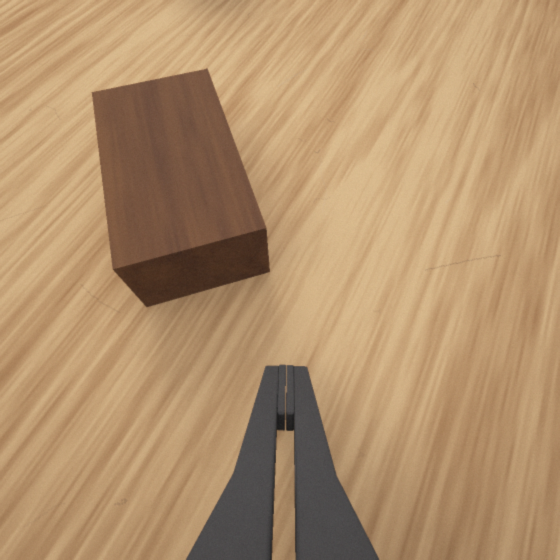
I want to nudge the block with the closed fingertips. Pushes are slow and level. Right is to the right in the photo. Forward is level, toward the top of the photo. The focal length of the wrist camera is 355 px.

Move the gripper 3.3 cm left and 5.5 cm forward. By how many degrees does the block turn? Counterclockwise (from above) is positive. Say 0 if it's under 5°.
0

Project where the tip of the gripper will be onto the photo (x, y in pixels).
[206, 241]
